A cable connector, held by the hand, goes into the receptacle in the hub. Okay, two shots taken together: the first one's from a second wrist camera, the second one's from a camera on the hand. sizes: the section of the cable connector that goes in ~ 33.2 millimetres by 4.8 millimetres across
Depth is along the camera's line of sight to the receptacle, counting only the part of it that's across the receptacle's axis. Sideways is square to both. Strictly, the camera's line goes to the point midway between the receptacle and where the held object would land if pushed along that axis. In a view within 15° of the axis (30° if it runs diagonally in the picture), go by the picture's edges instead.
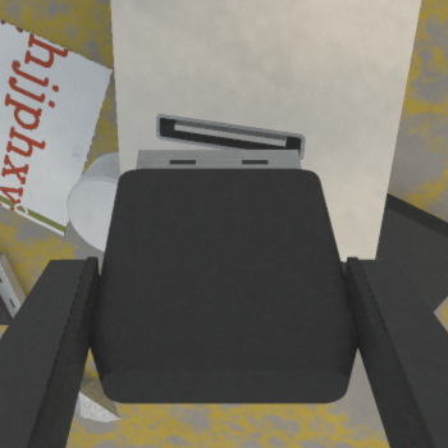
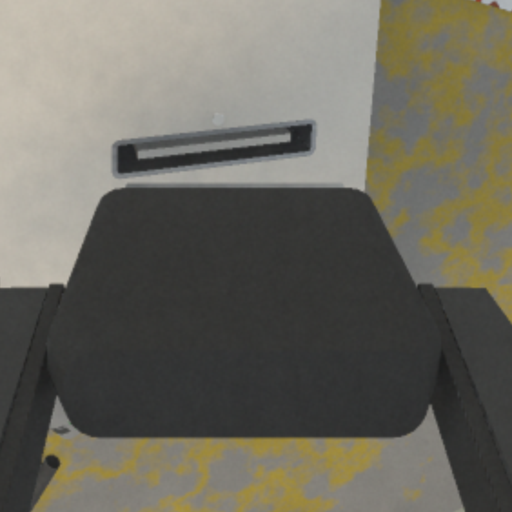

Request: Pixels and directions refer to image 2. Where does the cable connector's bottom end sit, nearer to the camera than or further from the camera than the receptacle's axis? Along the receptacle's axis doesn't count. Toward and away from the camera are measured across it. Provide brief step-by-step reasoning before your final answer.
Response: Image 2: leading end at [234, 197], receptacle at [217, 148]
Image 1: leading end at [218, 157], receptacle at [227, 136]
Let g be the gap along the axis, d the offset away from image 2's camera, and s the offset to the right in image 2
s ≈ -1.4 mm
In image 2 it looks 7.7 mm out along the axis: 0.53 g + 0.85 d + 0.01 s = 7.7
In image 1 it looks 4.8 mm out along the axis: 0.54 g - 0.6 d + 0.59 s = 4.8
Solving: g = 12.1 mm, d = 1.5 mm
Final answer: further

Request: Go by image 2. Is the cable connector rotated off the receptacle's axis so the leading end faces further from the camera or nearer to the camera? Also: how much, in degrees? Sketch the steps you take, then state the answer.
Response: Leading end at [234, 197]
30 mm back along its center line: [240, 301]
If it were straight, that would be at [306, 334]
The difference has a component of 52.5 px nearer to the camera
At about 6.71 px/mm, that's 52.5 / 6.71 = 7.8 mm
Its tail end leans asin(7.8 / 30) = 15° that way, so its leading end points further from the camera
Final answer: 15° further

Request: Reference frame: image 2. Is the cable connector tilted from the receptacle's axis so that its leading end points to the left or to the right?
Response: right
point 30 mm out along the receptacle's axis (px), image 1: [191, 218]
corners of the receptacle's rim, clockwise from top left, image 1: [159, 117], [301, 137], [299, 157], [159, 136]
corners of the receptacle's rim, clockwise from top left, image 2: [116, 145], [312, 123], [310, 150], [117, 174]
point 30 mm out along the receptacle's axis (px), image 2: [277, 256]
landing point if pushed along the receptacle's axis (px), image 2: [214, 159]
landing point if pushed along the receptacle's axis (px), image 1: [230, 129]
